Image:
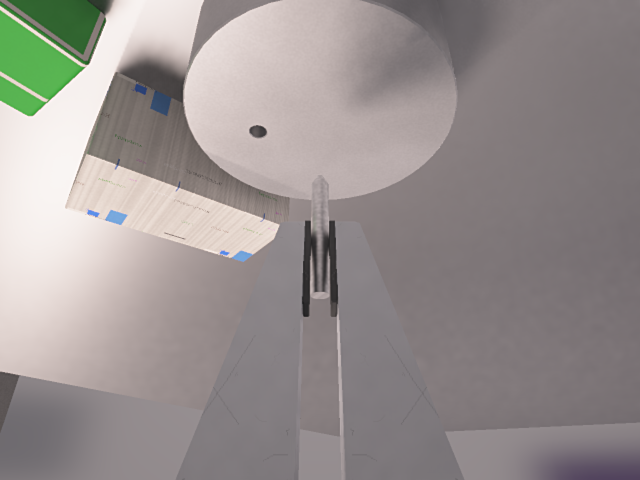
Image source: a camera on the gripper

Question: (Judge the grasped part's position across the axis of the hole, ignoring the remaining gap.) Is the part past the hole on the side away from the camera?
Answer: No
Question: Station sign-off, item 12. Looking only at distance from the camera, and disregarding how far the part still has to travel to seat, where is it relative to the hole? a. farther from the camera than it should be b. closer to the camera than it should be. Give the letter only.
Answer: b
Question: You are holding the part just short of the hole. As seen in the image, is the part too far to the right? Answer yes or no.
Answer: Yes
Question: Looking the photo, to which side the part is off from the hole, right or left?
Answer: Right
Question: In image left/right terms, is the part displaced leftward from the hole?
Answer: No
